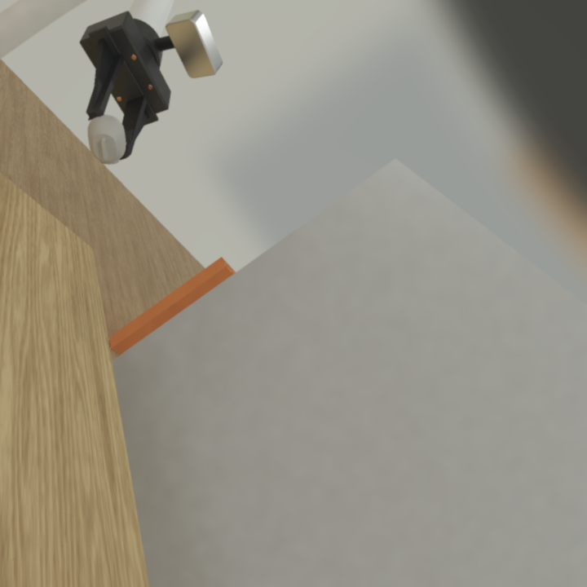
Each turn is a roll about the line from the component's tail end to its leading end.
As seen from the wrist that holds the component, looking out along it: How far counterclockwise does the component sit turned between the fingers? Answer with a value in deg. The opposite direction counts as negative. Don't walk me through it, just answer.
26
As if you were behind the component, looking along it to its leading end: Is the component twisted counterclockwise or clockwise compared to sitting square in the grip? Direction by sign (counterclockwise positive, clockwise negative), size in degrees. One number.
26
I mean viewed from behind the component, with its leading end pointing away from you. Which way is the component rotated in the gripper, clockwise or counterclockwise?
Counterclockwise
